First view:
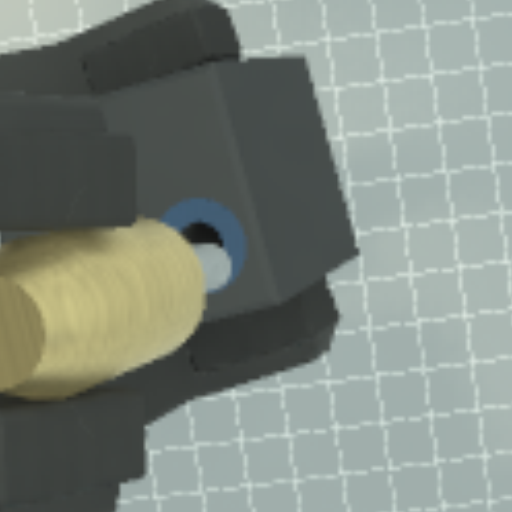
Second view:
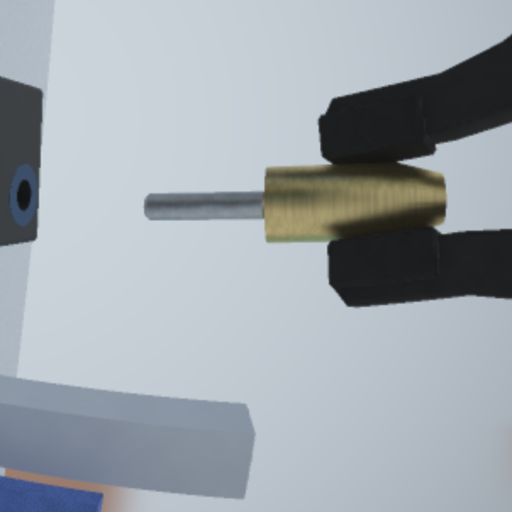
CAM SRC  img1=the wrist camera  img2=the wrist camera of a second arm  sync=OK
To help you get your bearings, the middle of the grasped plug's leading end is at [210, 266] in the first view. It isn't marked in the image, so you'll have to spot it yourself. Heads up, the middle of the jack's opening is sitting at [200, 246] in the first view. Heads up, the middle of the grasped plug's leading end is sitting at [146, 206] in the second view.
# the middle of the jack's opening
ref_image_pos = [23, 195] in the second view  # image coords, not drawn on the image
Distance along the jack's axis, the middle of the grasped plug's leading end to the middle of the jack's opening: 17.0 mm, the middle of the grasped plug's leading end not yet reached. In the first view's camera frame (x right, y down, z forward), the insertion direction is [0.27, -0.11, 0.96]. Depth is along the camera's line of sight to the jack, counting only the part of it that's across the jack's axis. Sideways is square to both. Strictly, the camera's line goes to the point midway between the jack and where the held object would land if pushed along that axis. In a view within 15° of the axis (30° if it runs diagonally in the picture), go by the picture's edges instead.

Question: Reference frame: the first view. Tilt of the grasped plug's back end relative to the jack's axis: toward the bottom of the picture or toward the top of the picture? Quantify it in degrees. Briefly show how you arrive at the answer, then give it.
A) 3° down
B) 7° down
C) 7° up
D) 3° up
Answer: Tip at [210, 266]
30 mm back along its center line: [76, 307]
If it were straight, that would be at [77, 328]
The difference has a component of 19.9 px toward the top of the picture
At about 14.68 px/mm, that's 19.9 / 14.68 = 1.4 mm
Its back end leans asin(1.4 / 30) = 3° that way, so its tip points toward the bottom of the picture
Final answer: D
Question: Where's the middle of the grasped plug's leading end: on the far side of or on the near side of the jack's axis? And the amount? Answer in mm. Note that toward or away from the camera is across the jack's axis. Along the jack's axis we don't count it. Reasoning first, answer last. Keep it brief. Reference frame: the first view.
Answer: The first view: tip at [210, 266], jack at [200, 246]
The second view: tip at [146, 206], jack at [23, 195]
Let g be the gap along the axis, d the offset away from the first view's camera, and s the offset downward in the first view
s ≈ 2.0 mm
In the first view it looks -0.2 mm out along the axis: 0.34 g + 0.94 d - 0.02 s = -0.2
In the second view it looks 18.2 mm out along the axis: 0.9 g - 0.43 d + 0.08 s = 18.2
Solving: g = 17.0 mm, d = -6.3 mm
Final answer: near side, 6.3 mm
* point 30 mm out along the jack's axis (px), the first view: [82, 295]
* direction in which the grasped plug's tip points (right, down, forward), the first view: [0.27, -0.07, 0.96]
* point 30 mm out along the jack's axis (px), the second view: [225, 203]
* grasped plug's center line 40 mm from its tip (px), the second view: [419, 199]
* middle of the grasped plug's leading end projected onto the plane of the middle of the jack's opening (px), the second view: [41, 201]
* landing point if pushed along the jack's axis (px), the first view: [265, 240]
